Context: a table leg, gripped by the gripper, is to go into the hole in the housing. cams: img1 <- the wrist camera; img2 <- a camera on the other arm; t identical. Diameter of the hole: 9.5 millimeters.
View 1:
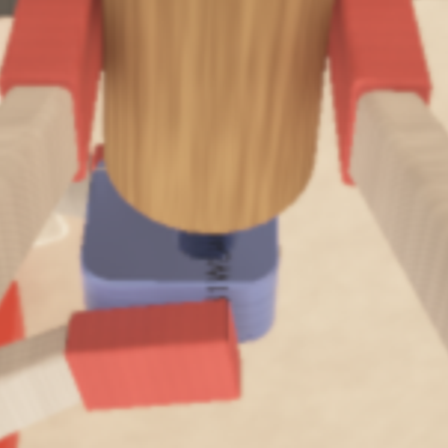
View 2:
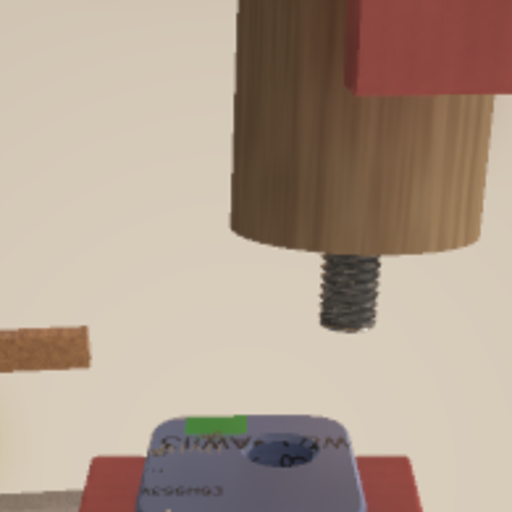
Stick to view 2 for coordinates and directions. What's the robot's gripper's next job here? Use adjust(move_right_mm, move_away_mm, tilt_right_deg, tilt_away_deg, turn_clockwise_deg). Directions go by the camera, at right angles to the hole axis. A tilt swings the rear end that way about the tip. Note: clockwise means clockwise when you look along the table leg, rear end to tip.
adjust(-8.6, -0.9, -1, -2, 0)
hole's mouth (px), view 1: [205, 234]
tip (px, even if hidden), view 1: [207, 201]
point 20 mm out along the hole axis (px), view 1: [206, 152]
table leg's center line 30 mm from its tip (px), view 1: [214, 59]
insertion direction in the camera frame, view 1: [-0.02, 0.80, 0.59]
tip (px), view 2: [346, 325]
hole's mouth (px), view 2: [280, 449]
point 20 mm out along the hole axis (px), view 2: [282, 313]
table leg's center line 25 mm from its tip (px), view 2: [360, 125]
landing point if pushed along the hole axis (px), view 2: [341, 448]
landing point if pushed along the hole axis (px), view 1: [206, 275]
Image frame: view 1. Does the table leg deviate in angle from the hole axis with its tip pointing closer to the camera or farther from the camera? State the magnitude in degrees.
farther, 1 degree
